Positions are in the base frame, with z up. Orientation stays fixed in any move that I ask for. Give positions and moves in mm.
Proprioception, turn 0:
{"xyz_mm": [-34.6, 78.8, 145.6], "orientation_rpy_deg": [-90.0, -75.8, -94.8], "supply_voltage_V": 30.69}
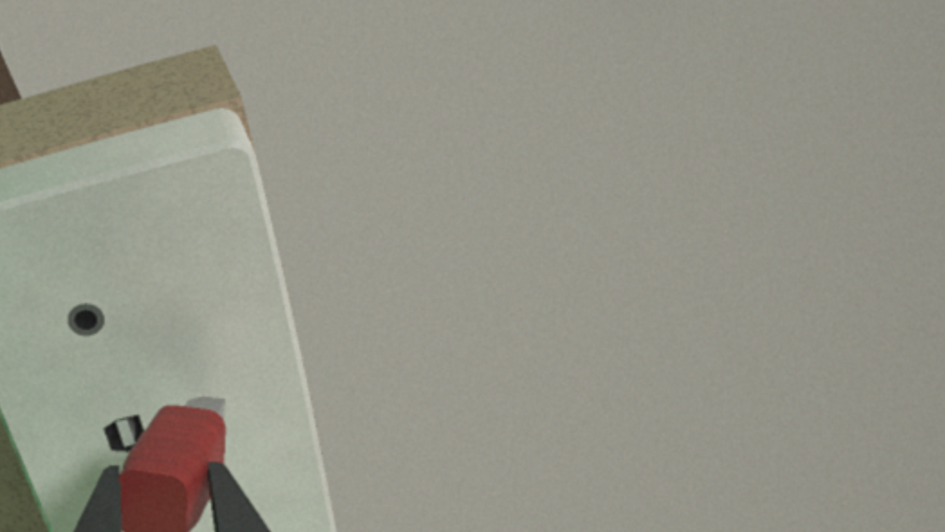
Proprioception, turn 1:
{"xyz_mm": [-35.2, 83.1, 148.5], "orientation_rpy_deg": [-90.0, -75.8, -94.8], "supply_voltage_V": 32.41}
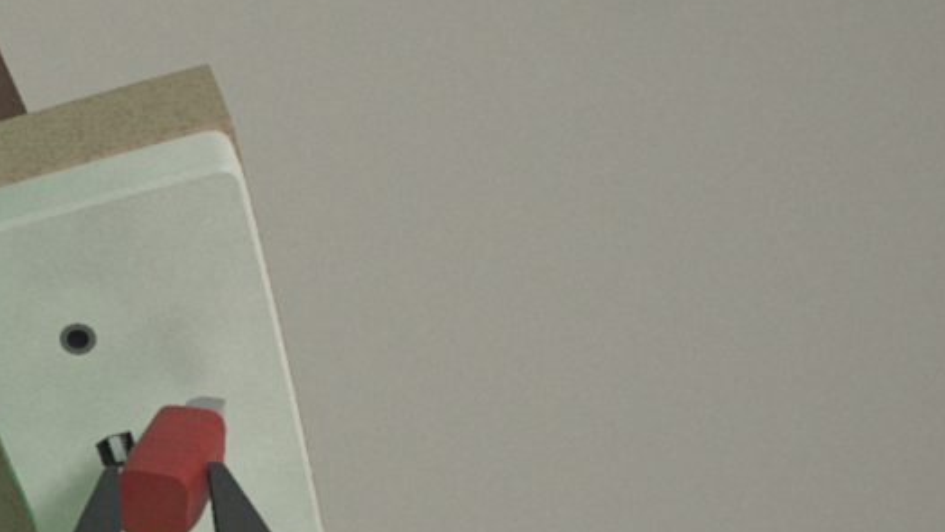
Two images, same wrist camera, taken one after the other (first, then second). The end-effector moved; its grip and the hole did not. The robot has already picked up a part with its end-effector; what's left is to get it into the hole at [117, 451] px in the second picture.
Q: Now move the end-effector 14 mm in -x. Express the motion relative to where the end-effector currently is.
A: [-14.0, 0.0, 0.0]
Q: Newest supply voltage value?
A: 32.41 V
